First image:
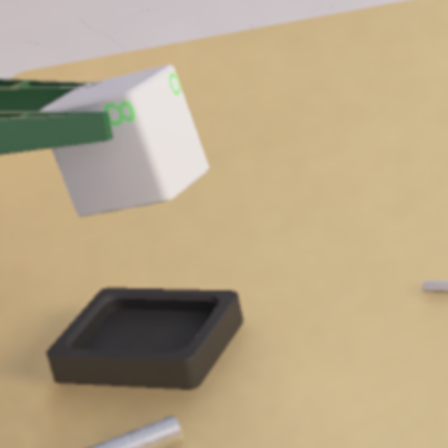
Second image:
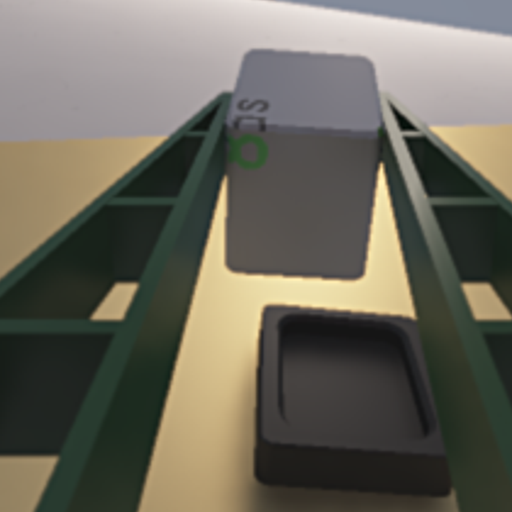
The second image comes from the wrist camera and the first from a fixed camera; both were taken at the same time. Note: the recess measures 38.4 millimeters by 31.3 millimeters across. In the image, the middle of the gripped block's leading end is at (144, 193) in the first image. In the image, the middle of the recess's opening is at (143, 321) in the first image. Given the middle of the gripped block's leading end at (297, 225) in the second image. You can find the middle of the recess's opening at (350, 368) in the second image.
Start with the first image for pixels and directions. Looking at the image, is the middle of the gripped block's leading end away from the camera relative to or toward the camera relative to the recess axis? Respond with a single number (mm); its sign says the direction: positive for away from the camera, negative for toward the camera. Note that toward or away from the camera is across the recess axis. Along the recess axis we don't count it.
14.6
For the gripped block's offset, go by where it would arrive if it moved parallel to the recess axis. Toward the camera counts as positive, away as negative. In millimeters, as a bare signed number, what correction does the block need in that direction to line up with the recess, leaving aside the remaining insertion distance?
14.6
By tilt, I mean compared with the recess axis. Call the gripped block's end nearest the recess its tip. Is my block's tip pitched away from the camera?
No.
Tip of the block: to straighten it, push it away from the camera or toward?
Away
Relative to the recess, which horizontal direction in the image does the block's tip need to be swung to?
Left
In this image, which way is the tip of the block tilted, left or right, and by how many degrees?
Right, 7 degrees
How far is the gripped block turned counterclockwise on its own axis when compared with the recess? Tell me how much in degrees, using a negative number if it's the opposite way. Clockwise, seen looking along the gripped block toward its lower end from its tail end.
-3
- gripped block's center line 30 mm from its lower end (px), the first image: (109, 99)
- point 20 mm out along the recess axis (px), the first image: (129, 263)
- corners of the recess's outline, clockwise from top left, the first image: (109, 294), (219, 297), (180, 350), (64, 346)
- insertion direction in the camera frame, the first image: [0.15, 0.85, 0.50]
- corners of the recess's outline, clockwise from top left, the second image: (282, 314), (400, 325), (435, 436), (285, 425)
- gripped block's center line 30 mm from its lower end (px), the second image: (306, 101)
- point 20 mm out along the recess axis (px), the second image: (364, 293)
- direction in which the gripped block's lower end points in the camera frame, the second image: [-0.07, 0.88, 0.46]
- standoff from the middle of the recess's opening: 34.7 mm
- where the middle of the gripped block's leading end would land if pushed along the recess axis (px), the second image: (276, 360)
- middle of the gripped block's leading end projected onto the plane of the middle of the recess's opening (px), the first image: (167, 293)
